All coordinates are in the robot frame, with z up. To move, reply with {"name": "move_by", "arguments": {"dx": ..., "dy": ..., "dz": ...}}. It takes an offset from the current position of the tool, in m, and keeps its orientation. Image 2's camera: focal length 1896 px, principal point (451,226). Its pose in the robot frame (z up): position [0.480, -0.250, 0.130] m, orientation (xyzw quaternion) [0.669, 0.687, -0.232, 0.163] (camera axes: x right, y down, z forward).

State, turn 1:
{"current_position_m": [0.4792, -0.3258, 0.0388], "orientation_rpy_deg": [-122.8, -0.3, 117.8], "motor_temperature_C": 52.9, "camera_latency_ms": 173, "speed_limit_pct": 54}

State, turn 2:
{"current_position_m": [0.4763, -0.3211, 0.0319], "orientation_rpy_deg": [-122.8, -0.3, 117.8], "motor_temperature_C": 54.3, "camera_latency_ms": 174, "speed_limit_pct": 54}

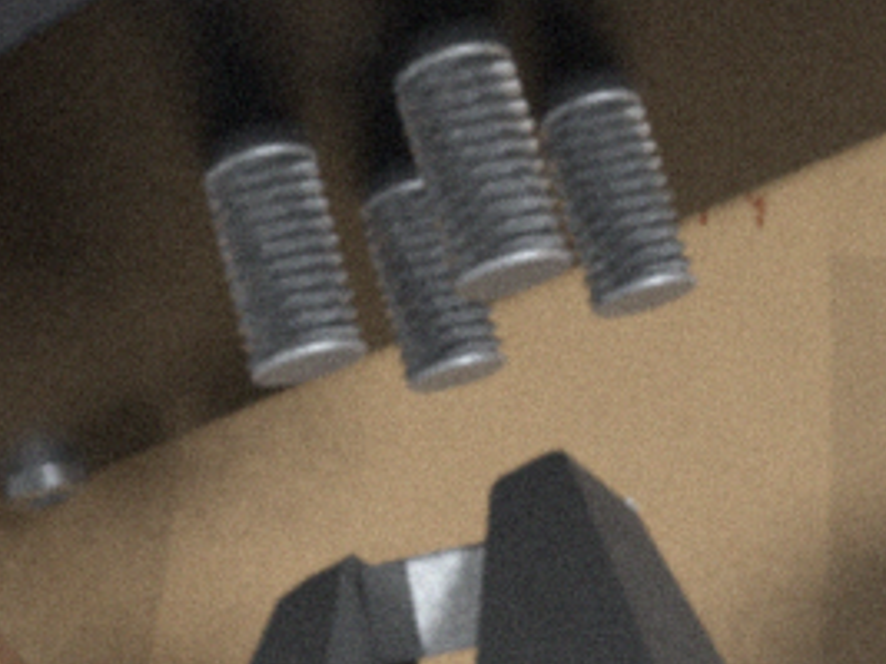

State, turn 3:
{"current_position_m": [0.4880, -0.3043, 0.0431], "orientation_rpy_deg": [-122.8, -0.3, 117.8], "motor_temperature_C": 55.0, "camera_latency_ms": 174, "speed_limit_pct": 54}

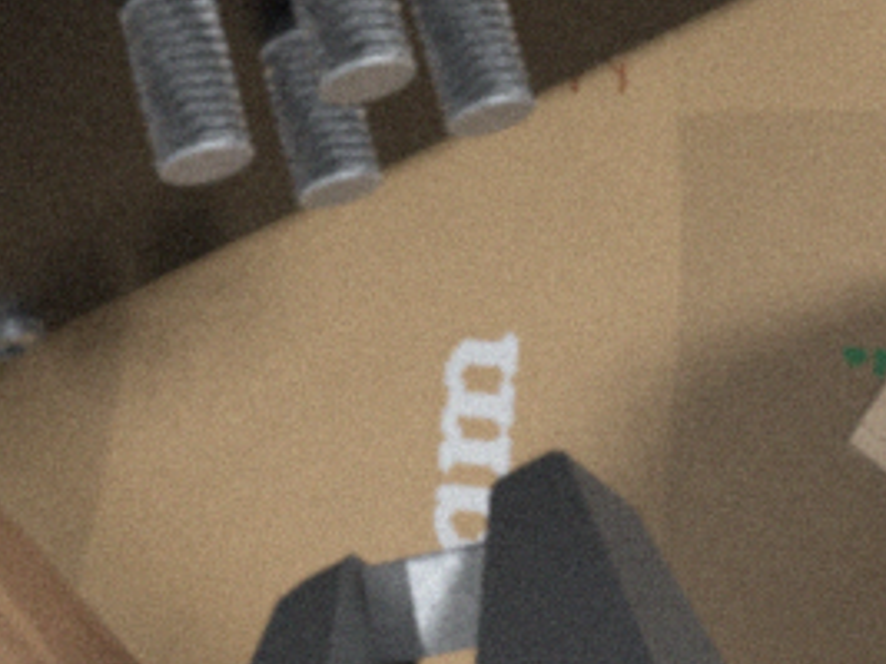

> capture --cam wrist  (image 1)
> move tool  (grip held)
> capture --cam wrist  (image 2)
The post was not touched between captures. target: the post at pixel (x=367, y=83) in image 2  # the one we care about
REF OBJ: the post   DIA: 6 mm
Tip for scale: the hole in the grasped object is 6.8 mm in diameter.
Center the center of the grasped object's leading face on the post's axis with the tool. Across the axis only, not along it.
{"name": "move_by", "arguments": {"dx": -0.0008, "dy": 0.0019, "dz": 0.0003}}
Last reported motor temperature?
55.0 C
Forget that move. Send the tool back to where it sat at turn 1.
{"name": "move_by", "arguments": {"dx": -0.0088, "dy": -0.0215, "dz": -0.0043}}
